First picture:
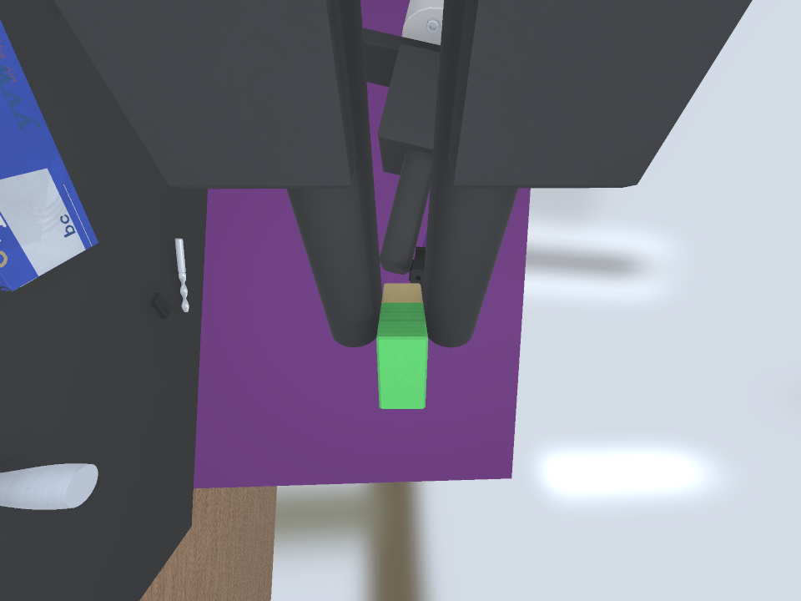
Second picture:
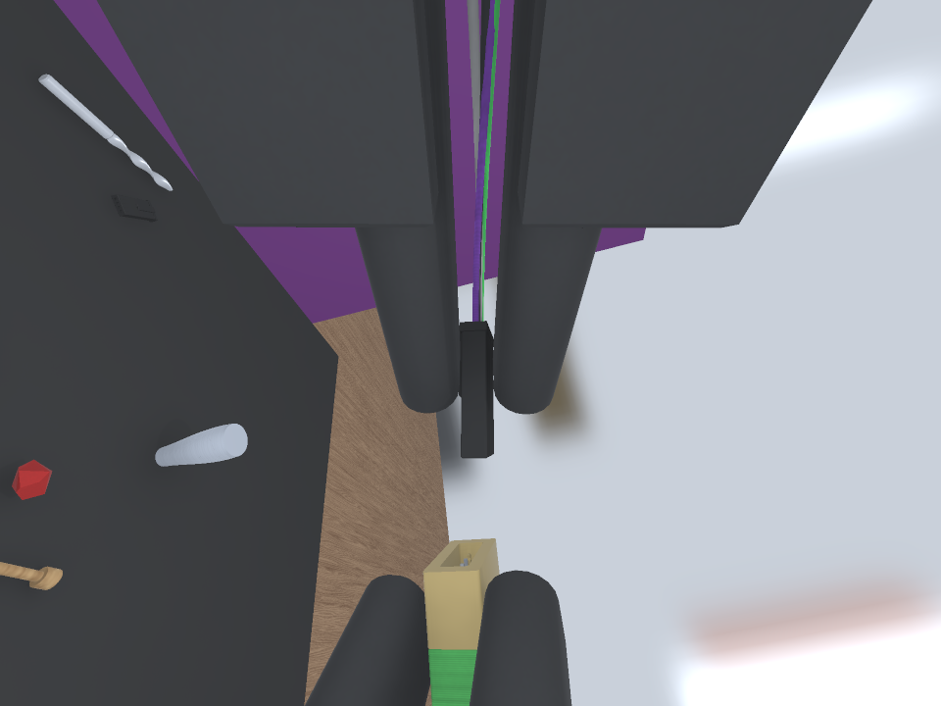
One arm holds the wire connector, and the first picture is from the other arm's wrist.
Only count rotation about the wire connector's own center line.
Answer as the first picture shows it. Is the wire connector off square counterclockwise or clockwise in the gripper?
Counterclockwise
